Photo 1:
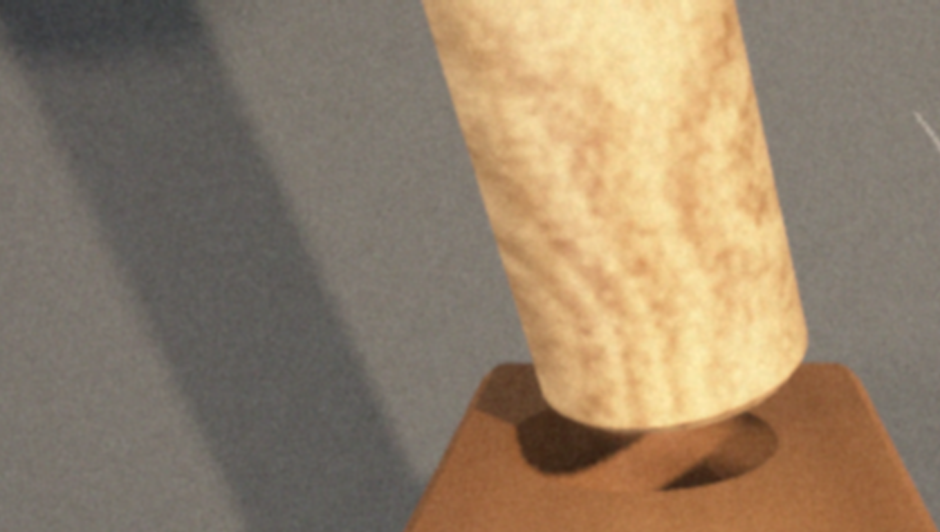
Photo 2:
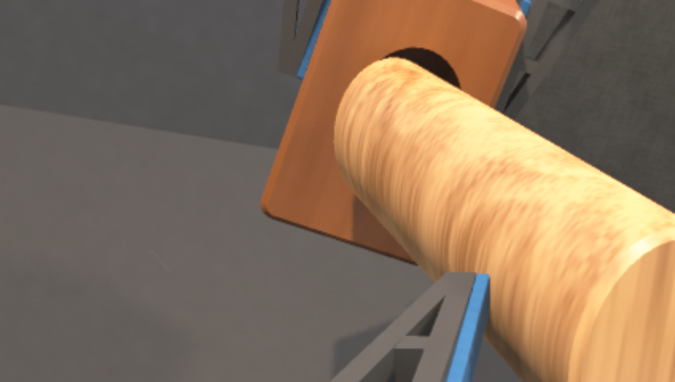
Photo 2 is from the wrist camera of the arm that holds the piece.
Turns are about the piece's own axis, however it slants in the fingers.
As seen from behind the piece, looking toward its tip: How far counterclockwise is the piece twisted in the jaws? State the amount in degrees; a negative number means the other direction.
-8.6
